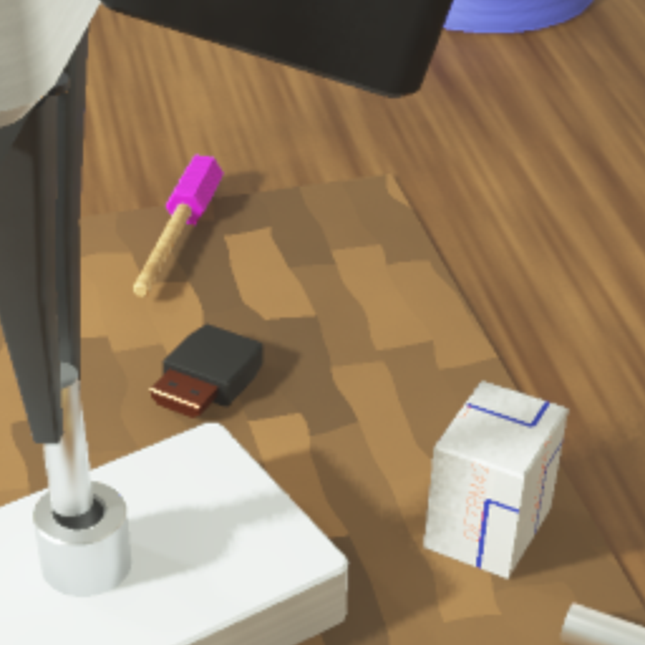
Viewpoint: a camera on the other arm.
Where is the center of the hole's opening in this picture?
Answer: [79, 510]

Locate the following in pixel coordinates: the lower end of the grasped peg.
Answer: [72, 501]

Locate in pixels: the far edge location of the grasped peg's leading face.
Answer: [70, 487]

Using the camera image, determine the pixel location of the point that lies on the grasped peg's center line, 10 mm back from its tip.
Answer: [67, 463]

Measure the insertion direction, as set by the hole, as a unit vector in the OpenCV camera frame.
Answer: [0.03, 0.73, 0.69]

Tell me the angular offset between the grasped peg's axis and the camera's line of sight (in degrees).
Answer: 47

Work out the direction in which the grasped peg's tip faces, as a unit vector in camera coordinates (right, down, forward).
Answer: [0.03, 0.72, 0.69]

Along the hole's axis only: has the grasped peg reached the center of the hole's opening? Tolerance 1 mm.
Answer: Yes

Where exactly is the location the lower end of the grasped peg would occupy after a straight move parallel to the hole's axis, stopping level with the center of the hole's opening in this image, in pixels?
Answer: [72, 502]

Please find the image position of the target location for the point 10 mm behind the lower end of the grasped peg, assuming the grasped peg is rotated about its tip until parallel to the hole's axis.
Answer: [67, 463]

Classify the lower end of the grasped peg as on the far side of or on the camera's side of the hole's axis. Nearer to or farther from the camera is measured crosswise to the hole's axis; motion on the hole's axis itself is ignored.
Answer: Far side

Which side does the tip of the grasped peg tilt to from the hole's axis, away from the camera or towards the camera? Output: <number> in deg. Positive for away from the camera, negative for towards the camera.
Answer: 0
